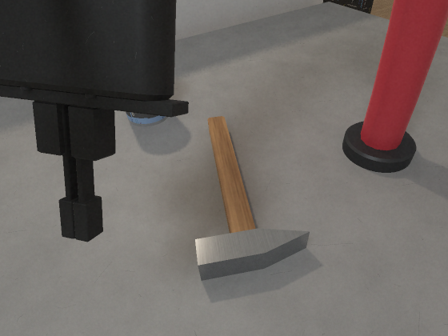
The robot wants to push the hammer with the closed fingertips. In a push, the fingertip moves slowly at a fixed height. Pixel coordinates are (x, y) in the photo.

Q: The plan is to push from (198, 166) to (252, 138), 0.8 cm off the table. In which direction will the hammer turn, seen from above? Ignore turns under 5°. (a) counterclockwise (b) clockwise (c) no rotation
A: b
